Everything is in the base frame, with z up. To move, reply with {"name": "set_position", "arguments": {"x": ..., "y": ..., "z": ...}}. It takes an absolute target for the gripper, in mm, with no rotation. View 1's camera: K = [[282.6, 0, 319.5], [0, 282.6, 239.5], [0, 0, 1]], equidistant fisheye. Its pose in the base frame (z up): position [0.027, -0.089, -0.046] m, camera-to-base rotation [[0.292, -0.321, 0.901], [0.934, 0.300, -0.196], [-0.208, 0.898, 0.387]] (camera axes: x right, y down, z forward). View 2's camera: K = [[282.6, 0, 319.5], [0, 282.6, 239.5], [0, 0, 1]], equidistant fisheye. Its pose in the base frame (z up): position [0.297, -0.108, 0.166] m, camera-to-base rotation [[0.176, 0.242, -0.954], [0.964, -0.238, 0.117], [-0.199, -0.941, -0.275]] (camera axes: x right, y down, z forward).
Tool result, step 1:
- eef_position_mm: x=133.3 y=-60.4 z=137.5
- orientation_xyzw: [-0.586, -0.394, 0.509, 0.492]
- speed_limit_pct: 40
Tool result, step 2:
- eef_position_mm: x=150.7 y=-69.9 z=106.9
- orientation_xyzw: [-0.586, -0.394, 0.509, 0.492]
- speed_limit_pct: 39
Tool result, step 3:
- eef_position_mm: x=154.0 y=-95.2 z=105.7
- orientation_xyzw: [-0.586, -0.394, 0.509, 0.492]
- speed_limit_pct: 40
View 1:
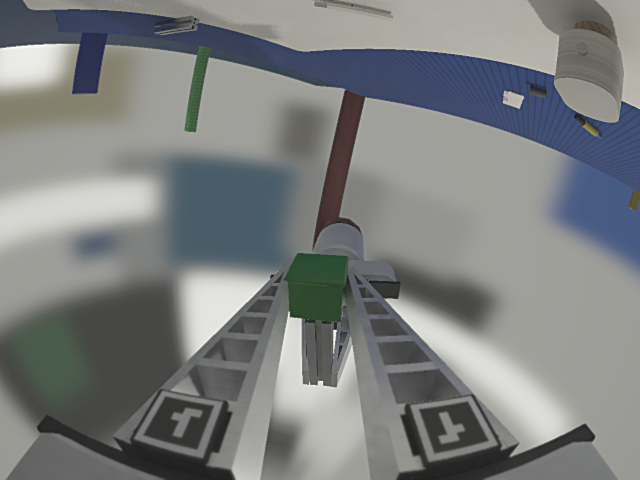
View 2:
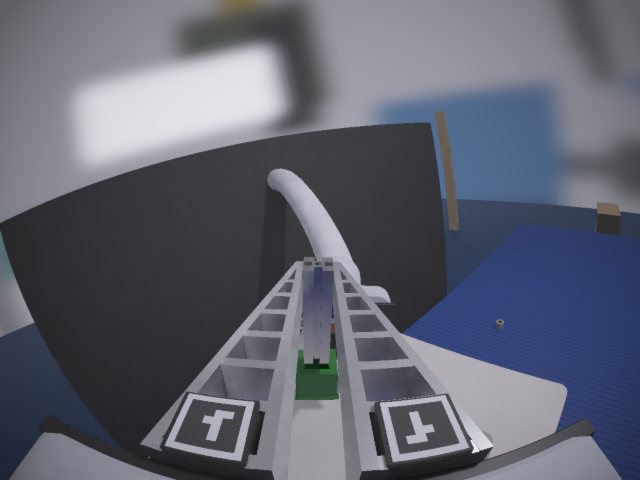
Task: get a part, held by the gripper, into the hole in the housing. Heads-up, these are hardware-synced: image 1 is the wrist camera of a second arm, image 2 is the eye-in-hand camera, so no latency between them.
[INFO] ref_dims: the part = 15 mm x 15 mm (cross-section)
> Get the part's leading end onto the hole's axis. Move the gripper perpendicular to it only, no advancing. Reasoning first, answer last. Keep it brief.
Now at x=154.0 y=-95.2 z=105.7
Move by x=-5.3 y=1.2 z=0.0
x: 154.0 - 5.3 = 148.7
y: -95.2 + 1.2 = -94.0
z: 105.7 + 0.0 = 105.7
Answer: {"name": "set_position", "arguments": {"x": 148.7, "y": -94.0, "z": 105.7}}
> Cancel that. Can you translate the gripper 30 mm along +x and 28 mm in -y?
{"name": "set_position", "arguments": {"x": 184.0, "y": -123.2, "z": 105.7}}
